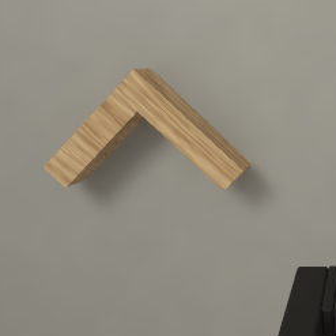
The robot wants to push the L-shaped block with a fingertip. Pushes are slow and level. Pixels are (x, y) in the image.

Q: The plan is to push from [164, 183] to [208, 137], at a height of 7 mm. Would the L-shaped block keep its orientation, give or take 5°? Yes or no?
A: No
